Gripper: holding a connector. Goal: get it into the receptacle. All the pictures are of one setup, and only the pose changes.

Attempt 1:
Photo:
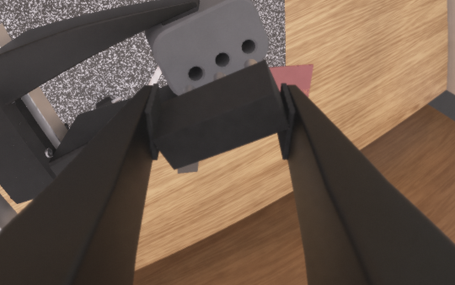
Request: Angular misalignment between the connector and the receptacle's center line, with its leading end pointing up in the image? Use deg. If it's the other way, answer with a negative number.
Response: 11

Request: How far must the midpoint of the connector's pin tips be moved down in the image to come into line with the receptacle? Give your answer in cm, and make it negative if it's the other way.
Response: -0.22

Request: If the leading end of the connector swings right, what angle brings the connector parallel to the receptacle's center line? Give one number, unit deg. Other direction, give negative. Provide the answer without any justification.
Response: -16
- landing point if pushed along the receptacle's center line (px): x=209, y=66

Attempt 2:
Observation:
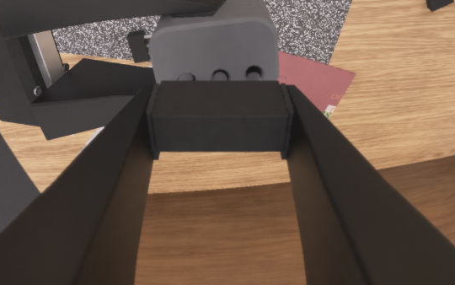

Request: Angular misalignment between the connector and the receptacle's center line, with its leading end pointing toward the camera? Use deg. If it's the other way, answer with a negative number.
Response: 0

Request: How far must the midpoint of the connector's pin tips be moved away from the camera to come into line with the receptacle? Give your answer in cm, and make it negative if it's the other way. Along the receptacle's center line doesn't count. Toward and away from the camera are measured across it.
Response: 0.01

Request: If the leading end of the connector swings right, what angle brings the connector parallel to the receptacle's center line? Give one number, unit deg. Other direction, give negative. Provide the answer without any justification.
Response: 0
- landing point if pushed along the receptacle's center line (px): x=219, y=77

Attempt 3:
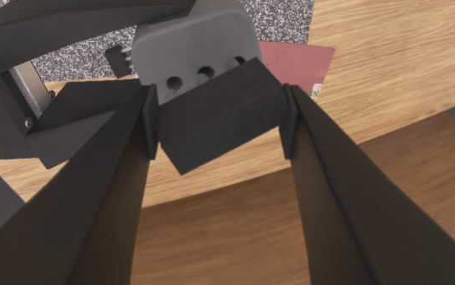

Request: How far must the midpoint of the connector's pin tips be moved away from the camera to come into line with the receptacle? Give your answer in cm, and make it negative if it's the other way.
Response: -0.02

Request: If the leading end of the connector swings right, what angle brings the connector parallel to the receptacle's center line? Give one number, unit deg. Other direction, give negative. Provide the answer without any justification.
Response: 9
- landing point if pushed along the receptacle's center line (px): x=200, y=76

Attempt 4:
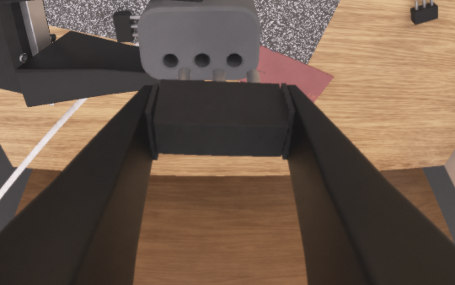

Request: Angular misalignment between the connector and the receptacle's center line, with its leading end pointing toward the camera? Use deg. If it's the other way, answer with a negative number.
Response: 6

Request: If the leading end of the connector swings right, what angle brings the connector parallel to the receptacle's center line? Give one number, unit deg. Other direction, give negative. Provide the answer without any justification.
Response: 1
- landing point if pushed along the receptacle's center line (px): x=218, y=61

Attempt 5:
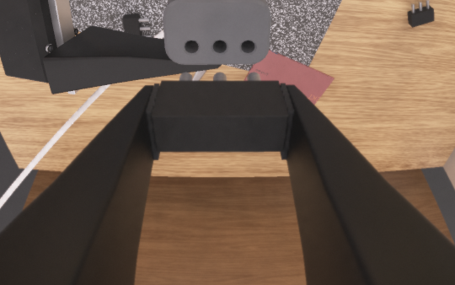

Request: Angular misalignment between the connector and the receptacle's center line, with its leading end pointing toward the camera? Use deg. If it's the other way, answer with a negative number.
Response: 0

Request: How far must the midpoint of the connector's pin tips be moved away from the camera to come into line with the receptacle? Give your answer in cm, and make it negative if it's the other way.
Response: 0.00

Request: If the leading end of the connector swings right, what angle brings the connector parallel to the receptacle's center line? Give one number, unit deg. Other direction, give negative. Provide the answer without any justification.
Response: 0
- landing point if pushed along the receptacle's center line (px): x=219, y=47

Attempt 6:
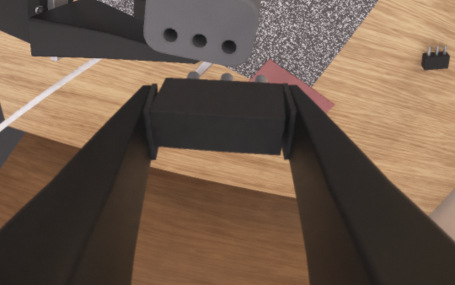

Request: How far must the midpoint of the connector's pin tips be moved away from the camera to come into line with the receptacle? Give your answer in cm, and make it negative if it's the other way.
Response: -0.22

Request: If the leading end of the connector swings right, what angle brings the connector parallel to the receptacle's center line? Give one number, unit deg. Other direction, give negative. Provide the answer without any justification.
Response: 1
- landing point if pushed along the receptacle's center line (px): x=231, y=58

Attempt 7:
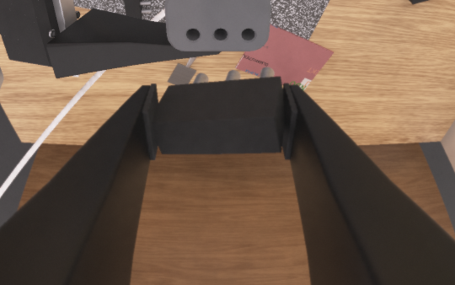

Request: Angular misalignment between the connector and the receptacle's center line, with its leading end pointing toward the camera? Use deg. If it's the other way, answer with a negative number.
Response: -1

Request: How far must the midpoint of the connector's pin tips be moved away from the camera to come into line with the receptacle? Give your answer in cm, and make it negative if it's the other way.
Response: 0.08

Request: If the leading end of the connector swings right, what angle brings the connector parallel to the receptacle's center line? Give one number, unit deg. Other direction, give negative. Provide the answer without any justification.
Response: -13
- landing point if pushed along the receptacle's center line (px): x=231, y=33

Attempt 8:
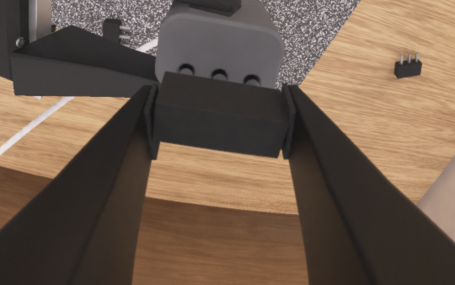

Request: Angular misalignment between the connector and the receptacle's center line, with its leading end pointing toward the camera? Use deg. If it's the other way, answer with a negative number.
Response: 1

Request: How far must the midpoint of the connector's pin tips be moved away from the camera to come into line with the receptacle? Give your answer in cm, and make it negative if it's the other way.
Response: 0.00

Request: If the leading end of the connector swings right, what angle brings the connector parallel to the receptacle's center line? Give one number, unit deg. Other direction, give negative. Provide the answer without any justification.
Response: 0
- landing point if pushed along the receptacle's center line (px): x=219, y=77
